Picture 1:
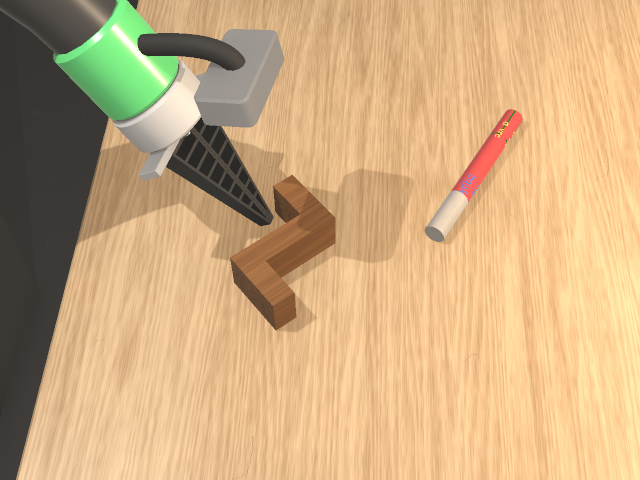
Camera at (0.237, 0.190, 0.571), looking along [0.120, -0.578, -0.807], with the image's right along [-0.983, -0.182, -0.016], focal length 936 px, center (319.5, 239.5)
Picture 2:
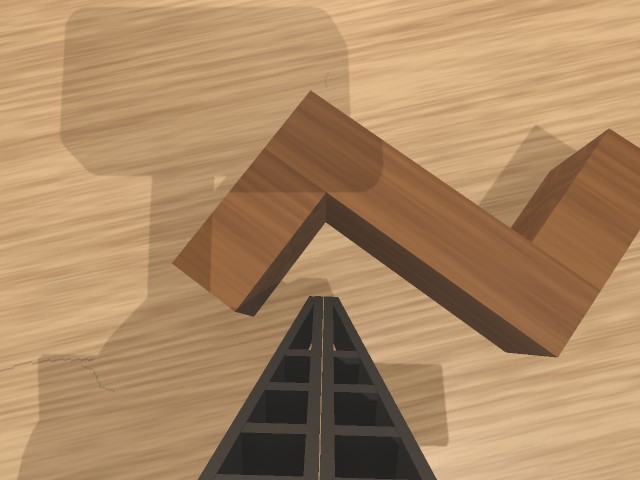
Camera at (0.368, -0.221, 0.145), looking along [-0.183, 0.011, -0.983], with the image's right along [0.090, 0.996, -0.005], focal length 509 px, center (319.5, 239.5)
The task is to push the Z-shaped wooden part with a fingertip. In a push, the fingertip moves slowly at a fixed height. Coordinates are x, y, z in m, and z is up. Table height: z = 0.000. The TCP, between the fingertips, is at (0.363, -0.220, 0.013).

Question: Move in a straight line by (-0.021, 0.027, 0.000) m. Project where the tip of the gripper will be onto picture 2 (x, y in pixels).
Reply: (419, 223)

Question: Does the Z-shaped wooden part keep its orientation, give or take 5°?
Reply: Yes.

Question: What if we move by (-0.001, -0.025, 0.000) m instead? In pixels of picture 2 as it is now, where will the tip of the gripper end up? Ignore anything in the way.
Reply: (225, 318)

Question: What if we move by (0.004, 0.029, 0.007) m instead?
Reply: (441, 317)

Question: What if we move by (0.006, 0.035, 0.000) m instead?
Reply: (460, 324)

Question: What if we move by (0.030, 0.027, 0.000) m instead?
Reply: (443, 425)
